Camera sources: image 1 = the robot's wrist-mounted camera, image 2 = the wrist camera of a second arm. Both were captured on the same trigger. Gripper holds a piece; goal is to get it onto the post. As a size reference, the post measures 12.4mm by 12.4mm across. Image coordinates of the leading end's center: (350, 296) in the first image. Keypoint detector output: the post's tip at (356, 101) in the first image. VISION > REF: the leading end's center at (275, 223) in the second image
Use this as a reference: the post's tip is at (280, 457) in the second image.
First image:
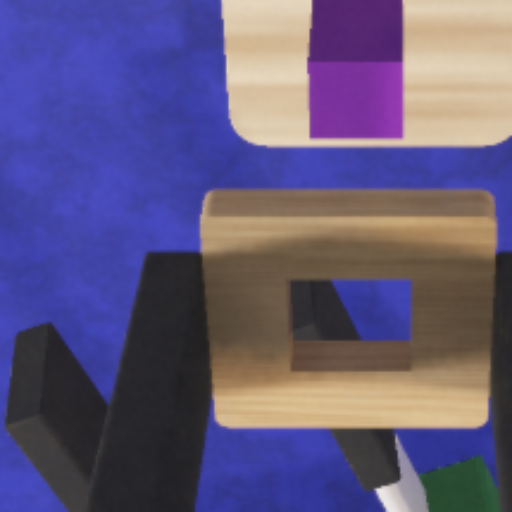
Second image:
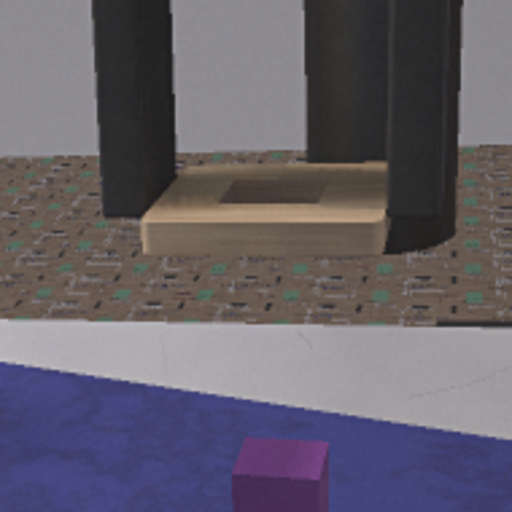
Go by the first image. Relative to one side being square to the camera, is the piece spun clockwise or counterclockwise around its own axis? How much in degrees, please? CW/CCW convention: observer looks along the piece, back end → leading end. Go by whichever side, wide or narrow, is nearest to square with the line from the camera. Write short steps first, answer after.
Across its leading end, its midline runs from (212, 296) to (489, 296)
Square to the camera, that would run from (212, 292) to (489, 300)
So it's rolled about 2° counterclockwise
Final answer: counterclockwise, 2°

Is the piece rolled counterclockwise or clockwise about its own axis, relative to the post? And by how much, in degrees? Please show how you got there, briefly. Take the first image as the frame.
Across its leading end, its midline runs from (212, 296) to (489, 296)
Matched to the post, that would run from (212, 296) to (489, 296)
So it's rolled about 0°
Final answer: 0°

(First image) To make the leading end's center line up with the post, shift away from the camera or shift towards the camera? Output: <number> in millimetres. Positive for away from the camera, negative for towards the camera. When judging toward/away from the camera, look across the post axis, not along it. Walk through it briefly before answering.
The first image: leading end at (350, 296), post at (356, 101)
The second image: leading end at (275, 223), post at (280, 457)
Let g be the gap along the axis, d the offset away from the first image's camera, and s the offset to the right in the first image
s ≈ 0.0 mm
In the first image it looks 21.4 mm out along the axis: 0.58 g + 0.81 d = 21.4
In the second image it looks 32.1 mm out along the axis: 0.89 g - 0.44 d - 0.08 s = 32.1
Solving: g = 36.3 mm, d = 0.4 mm
Final answer: -0.4

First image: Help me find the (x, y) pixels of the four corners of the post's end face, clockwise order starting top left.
(307, 61), (404, 61), (403, 139), (309, 139)

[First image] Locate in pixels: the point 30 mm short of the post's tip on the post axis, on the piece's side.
(351, 256)

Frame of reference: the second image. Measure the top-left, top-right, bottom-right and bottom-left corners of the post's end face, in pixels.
(245, 437), (328, 441), (318, 479), (231, 473)

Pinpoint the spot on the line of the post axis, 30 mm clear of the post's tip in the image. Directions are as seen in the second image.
(276, 264)

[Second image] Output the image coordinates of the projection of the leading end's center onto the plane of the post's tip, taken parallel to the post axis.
(280, 458)

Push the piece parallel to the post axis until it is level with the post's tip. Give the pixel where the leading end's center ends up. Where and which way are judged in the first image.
(356, 103)
